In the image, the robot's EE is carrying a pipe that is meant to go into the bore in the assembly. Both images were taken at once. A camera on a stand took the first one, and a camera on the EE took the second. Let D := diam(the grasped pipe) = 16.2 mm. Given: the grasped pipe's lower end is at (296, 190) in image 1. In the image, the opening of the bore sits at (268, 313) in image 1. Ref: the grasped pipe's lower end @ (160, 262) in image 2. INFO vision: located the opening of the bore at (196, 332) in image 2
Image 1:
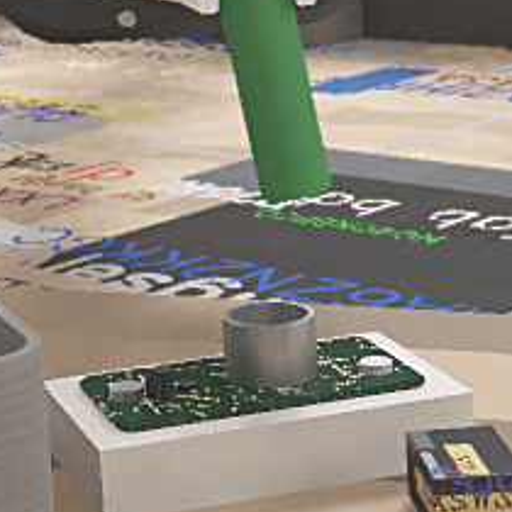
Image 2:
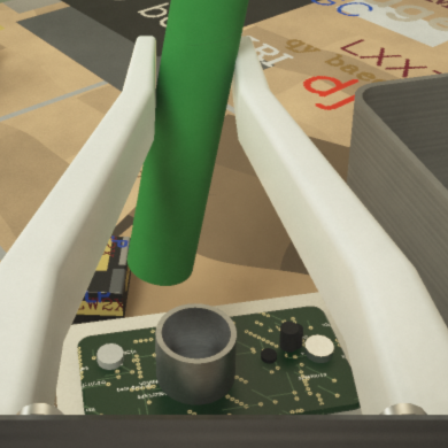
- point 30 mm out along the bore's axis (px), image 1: (260, 184)
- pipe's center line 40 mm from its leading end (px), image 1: (259, 21)
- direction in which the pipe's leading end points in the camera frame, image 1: [0.23, 0.96, 0.14]
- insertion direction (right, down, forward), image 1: [0.08, 0.99, 0.13]
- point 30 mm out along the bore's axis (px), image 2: (197, 238)
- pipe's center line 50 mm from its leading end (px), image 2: (194, 81)
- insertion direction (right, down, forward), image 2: [0.00, 0.92, 0.39]
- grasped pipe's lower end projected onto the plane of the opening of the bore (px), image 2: (160, 346)
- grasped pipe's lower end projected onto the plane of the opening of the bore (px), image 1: (303, 304)

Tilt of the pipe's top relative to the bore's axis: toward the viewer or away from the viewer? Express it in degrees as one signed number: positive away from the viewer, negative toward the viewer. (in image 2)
0

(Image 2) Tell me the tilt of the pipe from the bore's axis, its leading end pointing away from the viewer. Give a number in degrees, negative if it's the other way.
0

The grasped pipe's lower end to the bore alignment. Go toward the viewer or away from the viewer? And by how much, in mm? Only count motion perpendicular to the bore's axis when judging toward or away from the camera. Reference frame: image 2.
away, 5 mm

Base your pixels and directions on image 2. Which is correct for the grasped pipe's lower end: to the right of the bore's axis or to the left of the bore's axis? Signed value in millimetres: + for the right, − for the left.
-9

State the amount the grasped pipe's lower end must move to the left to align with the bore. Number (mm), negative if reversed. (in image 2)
-9

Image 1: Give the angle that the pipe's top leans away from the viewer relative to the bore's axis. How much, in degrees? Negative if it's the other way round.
-2
